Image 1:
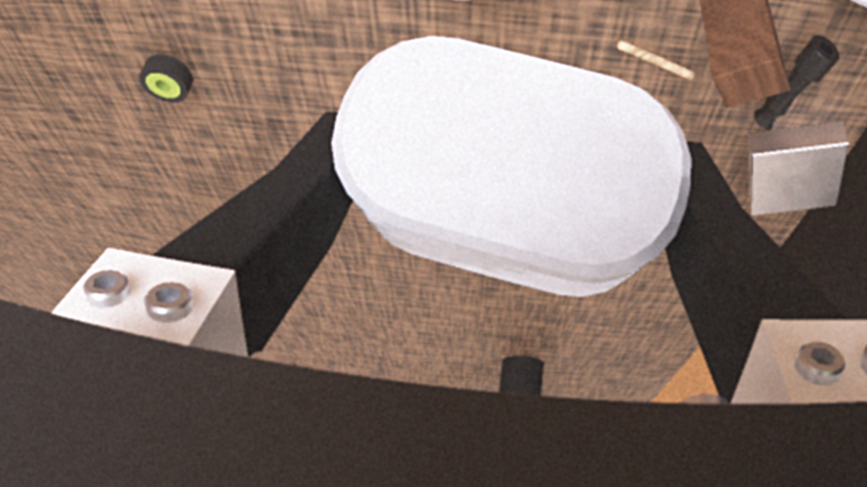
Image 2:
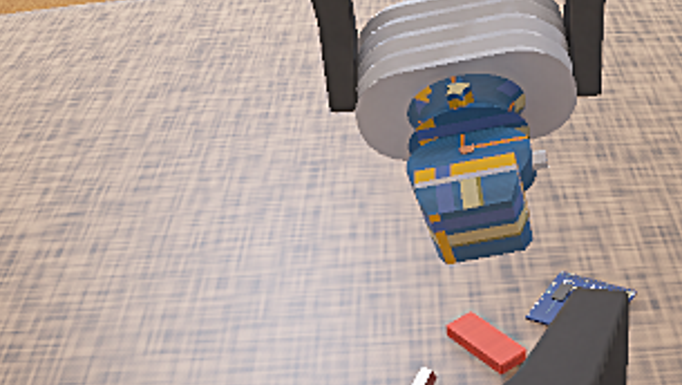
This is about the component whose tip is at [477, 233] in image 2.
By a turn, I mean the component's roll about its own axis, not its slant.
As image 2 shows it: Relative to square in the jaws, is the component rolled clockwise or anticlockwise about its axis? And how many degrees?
Anticlockwise, 10°
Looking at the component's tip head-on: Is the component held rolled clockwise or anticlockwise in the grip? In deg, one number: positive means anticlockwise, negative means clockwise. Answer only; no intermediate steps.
+10
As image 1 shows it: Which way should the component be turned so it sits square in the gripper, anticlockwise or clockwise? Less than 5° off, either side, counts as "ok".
Anticlockwise
